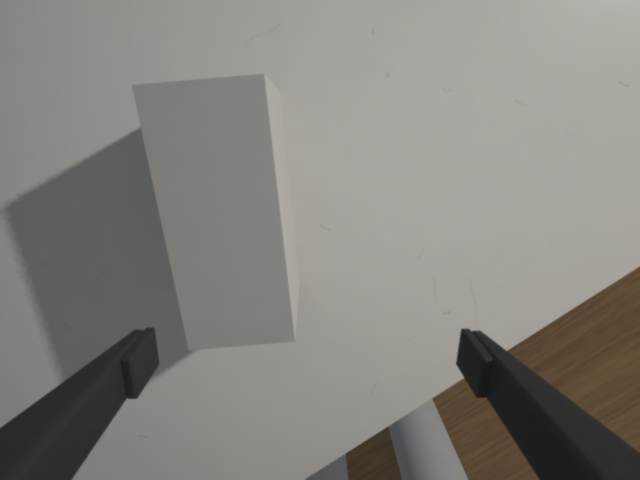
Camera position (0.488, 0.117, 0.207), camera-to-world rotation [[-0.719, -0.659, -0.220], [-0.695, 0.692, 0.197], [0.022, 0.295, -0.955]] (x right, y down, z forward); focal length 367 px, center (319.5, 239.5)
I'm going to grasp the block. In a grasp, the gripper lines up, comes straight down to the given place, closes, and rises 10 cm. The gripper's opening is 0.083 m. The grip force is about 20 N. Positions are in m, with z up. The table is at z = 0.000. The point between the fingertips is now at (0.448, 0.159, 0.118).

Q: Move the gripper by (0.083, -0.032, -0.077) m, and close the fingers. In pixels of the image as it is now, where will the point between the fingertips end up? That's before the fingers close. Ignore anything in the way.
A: (216, 68)

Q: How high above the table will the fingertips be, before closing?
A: 0.041 m

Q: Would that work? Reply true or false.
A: false

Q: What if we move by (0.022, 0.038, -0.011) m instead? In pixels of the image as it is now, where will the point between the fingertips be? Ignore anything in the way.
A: (175, 360)

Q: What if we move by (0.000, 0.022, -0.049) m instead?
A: (273, 312)

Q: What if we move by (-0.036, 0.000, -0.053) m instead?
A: (370, 326)

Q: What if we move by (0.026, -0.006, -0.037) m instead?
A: (269, 232)
